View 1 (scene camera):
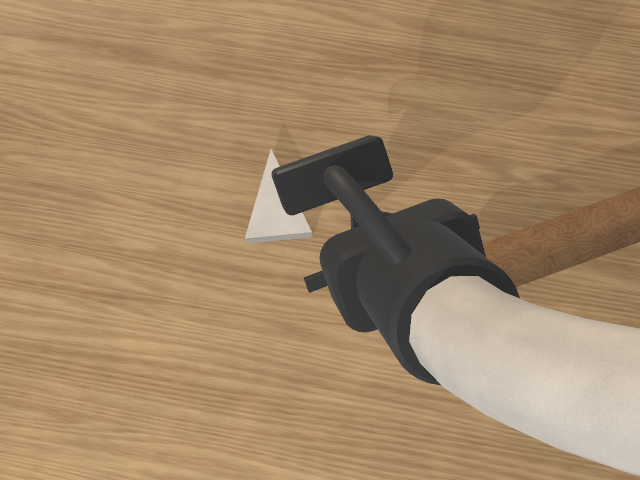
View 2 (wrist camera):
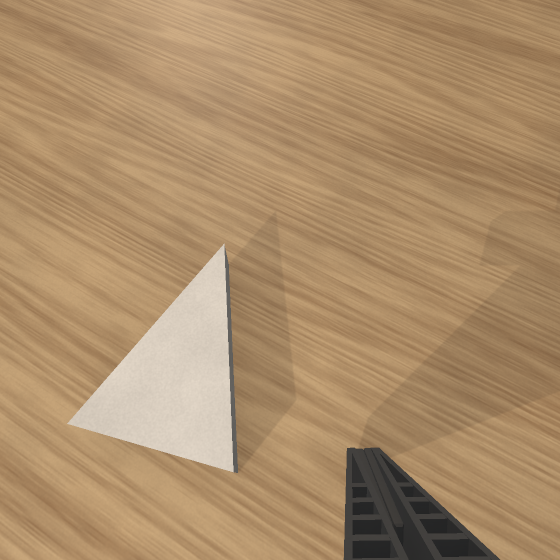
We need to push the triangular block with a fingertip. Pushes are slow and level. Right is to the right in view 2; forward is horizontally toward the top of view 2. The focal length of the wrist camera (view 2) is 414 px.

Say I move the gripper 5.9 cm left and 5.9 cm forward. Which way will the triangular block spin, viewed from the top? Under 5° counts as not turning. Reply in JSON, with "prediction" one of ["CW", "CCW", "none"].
{"prediction": "CCW"}
